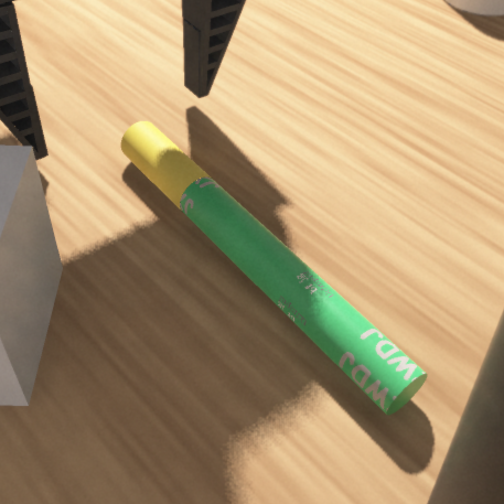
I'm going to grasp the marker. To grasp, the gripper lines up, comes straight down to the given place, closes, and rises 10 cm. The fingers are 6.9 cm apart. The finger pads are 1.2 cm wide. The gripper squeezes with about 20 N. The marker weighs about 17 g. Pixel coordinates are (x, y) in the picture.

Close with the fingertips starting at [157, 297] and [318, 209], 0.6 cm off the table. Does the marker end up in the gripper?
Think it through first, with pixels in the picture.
Way in: clear.
The fingers overlap it by 1.0 cm from their tips.
Width at the pads: 1.5 cm
Once gripped, the pads press on it head-on.
Weight: about 17 g
Center of mass: [249, 244], 0.1 cm horizontally from the middle of where it's gripped
The pads can hold that.
Answer: Yes
